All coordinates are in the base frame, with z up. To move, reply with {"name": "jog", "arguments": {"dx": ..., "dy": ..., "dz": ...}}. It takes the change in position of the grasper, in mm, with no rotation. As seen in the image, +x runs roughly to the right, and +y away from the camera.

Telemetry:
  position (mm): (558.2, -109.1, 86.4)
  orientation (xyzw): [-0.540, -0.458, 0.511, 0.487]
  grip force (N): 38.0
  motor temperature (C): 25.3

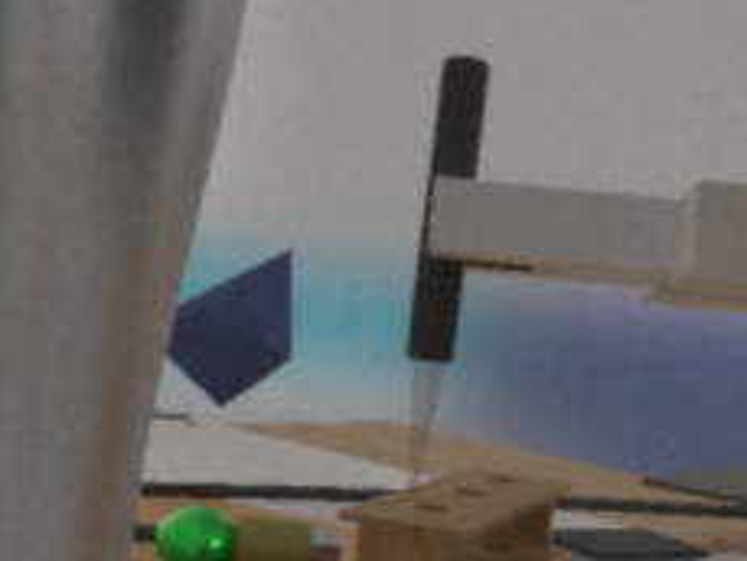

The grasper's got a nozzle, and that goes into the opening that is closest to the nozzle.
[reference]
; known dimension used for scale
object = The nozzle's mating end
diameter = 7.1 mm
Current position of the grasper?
(558.2, -109.1, 86.4)

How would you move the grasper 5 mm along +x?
{"name": "jog", "arguments": {"dx": 5.0, "dy": 0.0, "dz": 0.0}}
